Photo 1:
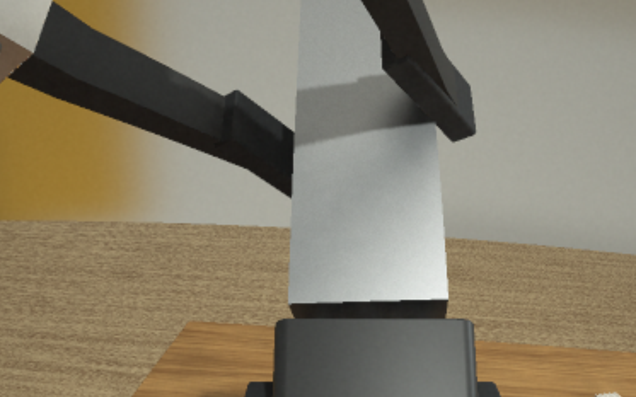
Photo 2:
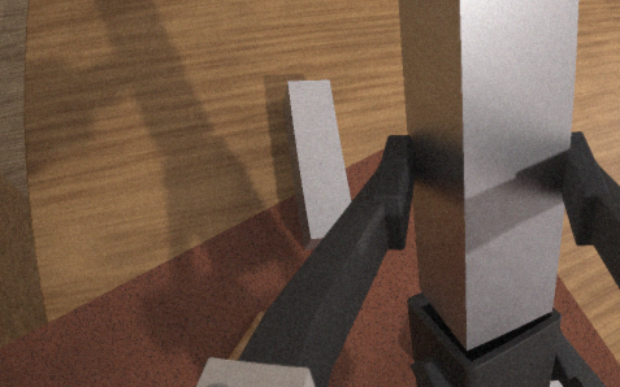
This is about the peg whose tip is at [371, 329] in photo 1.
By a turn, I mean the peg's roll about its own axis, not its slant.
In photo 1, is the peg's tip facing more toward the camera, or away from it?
toward
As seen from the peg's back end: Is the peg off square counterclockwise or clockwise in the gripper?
counterclockwise
